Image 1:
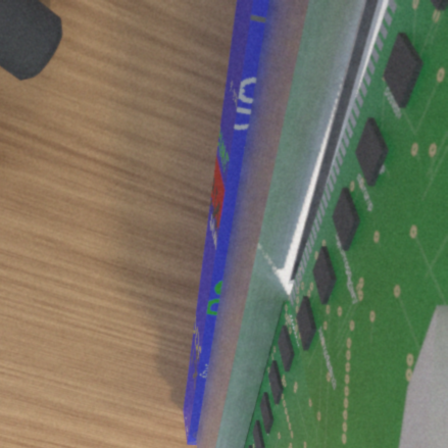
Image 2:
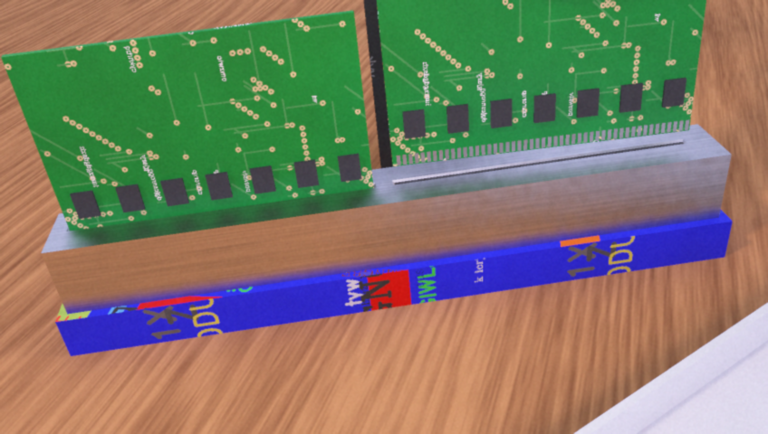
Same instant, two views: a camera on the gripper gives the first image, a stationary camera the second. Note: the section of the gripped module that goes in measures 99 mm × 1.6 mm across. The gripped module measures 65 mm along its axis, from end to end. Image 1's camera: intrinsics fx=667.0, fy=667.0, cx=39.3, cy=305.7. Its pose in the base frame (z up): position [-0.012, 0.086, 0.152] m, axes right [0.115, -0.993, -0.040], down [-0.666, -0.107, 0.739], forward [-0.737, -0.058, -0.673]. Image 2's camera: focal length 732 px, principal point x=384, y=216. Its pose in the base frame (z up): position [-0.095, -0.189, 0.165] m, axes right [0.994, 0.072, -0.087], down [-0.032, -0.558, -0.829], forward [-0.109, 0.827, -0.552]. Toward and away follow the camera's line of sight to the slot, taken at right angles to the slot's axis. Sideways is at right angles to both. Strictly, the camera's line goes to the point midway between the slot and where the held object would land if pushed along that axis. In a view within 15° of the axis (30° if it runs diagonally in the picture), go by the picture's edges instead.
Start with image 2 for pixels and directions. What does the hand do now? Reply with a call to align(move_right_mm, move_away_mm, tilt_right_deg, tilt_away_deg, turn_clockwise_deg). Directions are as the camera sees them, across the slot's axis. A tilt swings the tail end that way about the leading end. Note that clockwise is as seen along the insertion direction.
align(0.1, 0.0, 1, -2, -2)
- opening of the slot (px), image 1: x=349, y=89
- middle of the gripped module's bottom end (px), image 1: x=357, y=105
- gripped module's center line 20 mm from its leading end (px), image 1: x=387, y=174
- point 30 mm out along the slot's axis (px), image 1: x=403, y=193
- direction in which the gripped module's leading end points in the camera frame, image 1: [0.08, -0.74, 0.67]
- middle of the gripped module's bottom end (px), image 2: x=541, y=147
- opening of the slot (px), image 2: x=540, y=161
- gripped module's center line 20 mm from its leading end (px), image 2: x=542, y=91
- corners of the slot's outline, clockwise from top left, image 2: x=400, y=180, x=676, y=141, x=678, y=143, x=401, y=182
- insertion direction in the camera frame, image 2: [0.09, 0.83, 0.55]
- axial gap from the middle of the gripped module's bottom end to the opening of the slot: 5.3 mm
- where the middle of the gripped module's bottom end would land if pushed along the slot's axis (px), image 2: x=540, y=161
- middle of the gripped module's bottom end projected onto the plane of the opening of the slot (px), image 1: x=349, y=89
